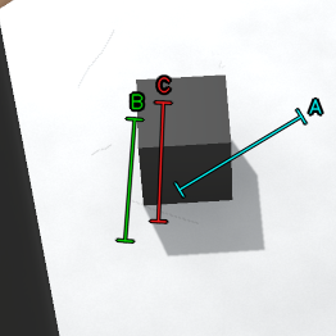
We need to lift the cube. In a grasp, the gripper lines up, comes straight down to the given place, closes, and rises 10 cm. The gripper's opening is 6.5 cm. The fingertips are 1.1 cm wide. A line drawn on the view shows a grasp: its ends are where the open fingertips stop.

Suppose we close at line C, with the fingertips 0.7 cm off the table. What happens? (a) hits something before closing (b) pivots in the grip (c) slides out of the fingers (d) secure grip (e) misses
d
